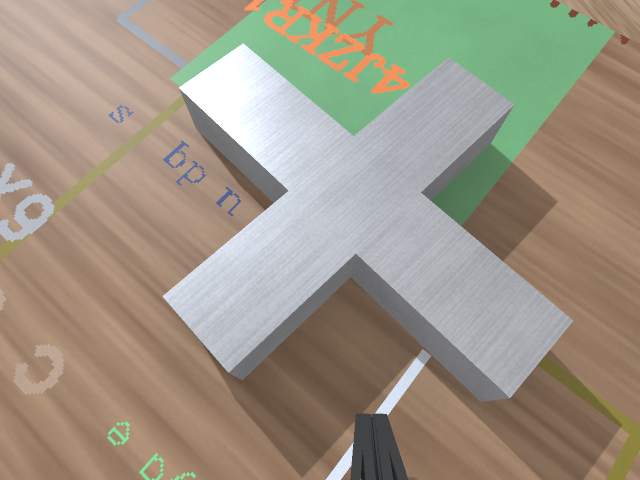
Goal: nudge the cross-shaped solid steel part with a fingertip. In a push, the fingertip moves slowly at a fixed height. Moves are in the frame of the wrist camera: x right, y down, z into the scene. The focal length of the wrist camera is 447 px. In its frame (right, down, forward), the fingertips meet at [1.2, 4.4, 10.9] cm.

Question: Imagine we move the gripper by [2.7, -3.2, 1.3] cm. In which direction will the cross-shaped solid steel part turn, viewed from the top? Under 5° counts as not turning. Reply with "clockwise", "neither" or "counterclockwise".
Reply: counterclockwise
